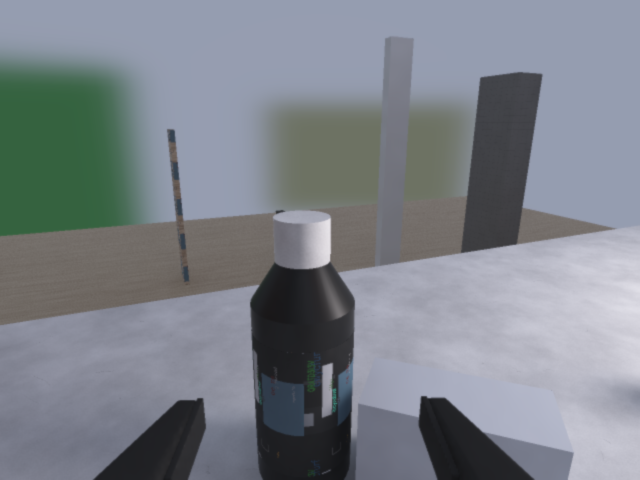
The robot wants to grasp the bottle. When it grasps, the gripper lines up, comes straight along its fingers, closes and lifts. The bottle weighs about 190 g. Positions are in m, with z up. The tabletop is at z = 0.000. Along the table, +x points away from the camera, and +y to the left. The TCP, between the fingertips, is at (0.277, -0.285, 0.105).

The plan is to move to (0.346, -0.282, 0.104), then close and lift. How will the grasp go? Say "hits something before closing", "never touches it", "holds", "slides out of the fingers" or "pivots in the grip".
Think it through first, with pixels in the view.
Open fingertips: (239, 311) and (377, 310)
Their height above the table: 0.104 m
Way in: clear.
The fingers overlap it by 0.011 m from their tips.
They meet a corner or a slope.
That's too steep for friction to hold.
Answer: slides out of the fingers

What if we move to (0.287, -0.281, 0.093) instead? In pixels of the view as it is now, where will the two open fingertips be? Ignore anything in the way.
(205, 420) and (398, 418)

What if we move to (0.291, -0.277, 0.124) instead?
(188, 332) and (388, 331)

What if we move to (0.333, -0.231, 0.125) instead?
(111, 281) and (266, 280)

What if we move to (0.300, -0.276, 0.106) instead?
(198, 365) and (379, 364)

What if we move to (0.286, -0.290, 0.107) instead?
(226, 388) and (426, 386)

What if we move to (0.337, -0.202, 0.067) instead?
(74, 388) and (212, 387)
